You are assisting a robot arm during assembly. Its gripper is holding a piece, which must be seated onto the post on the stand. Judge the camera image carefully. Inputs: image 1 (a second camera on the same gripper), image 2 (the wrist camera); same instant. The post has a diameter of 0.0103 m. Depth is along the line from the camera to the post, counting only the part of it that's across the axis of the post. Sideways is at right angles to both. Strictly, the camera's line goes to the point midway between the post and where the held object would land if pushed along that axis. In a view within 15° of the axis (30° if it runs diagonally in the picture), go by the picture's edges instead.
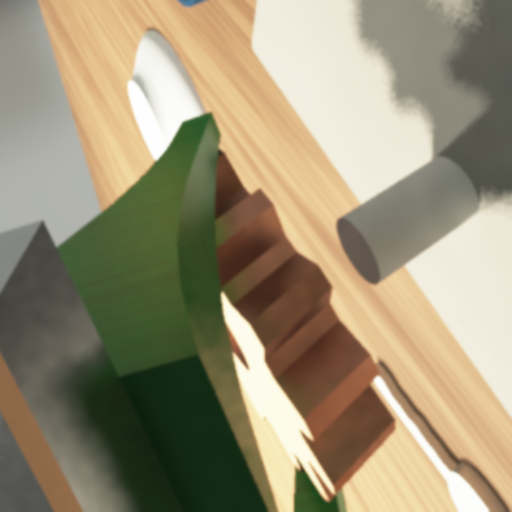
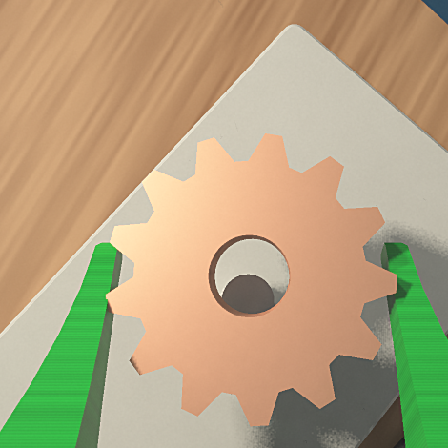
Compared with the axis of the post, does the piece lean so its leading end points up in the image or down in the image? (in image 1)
up

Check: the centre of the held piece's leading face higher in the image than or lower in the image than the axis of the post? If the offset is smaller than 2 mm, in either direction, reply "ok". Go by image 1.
higher

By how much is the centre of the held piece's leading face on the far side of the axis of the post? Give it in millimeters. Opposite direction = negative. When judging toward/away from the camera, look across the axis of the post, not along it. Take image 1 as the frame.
3.4

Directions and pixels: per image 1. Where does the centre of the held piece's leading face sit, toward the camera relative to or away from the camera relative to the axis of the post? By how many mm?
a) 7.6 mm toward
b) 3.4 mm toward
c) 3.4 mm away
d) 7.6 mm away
c
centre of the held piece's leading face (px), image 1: (278, 279)
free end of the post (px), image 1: (357, 250)
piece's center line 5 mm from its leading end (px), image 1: (250, 301)
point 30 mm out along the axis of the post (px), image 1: (173, 372)
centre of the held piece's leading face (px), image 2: (251, 276)
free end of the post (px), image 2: (248, 300)
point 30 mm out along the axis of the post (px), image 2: (261, 301)
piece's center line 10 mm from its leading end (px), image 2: (249, 275)
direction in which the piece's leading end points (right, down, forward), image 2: [0.05, 0.10, 0.99]
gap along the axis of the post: 11.6 mm
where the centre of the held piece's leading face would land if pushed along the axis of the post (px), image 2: (247, 278)
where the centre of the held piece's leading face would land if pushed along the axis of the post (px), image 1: (340, 238)

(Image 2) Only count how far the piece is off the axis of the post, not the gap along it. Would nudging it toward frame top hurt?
Yes

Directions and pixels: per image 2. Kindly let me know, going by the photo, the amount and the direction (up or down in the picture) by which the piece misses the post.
Up, 4.3 mm

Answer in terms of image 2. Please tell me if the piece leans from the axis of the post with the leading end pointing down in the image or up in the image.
up
